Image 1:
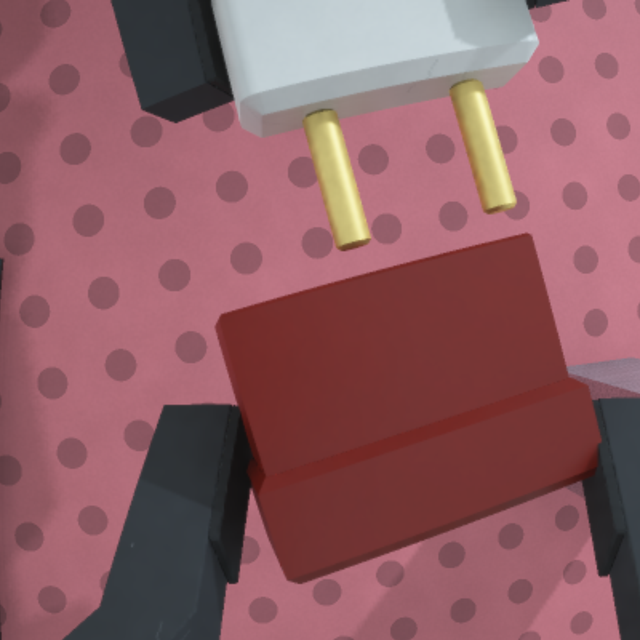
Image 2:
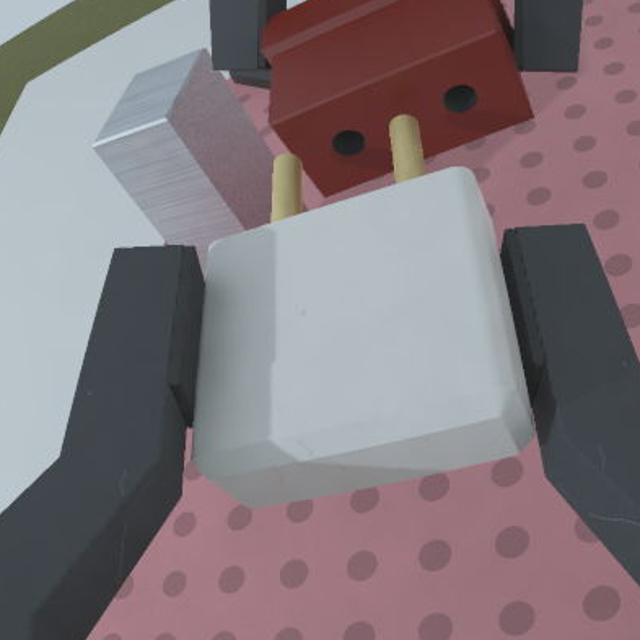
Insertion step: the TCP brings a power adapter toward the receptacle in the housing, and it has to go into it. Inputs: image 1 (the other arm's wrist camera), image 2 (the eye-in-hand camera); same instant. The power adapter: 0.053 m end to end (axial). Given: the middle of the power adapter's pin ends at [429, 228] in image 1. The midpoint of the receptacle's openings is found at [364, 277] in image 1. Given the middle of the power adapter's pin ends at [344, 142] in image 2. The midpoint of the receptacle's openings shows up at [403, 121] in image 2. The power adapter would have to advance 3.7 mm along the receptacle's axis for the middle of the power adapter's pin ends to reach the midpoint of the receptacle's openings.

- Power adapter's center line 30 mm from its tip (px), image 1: [367, 7]
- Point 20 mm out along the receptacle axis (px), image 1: [322, 125]
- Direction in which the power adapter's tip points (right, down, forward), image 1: [0.26, 0.96, 0.13]
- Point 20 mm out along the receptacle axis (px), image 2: [416, 214]
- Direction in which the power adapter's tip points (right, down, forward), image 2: [-0.06, -0.74, 0.67]
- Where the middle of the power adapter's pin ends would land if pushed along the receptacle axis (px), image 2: [343, 127]
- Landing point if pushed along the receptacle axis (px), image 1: [437, 257]
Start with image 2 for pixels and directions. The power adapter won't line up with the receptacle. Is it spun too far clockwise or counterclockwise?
It's spun 5° too far clockwise.
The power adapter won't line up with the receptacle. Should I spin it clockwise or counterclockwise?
Spin it 5° counterclockwise.
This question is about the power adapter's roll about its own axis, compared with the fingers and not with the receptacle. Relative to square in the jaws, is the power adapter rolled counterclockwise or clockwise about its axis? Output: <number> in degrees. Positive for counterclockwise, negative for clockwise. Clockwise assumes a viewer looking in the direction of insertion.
20
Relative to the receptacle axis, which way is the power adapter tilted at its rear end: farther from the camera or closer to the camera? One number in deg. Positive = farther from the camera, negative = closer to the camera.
0
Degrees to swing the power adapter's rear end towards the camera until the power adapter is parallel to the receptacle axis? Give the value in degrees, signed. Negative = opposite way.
0
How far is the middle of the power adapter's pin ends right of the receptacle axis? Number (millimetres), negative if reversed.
-9.3
